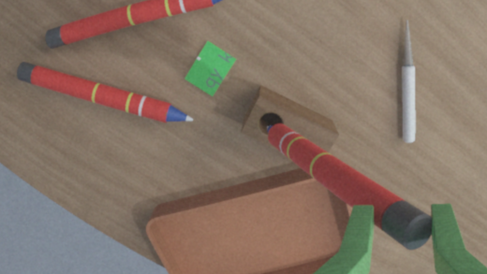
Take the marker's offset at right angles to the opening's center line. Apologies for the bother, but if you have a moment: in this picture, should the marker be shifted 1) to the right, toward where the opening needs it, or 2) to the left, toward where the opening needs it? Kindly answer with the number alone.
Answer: 1
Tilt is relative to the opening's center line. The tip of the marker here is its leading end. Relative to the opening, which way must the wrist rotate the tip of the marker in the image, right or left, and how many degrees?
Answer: Right, 21 degrees
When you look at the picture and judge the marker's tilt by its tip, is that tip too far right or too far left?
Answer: The tip is too far left.
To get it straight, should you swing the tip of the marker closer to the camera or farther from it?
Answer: closer
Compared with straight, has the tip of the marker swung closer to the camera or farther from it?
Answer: farther
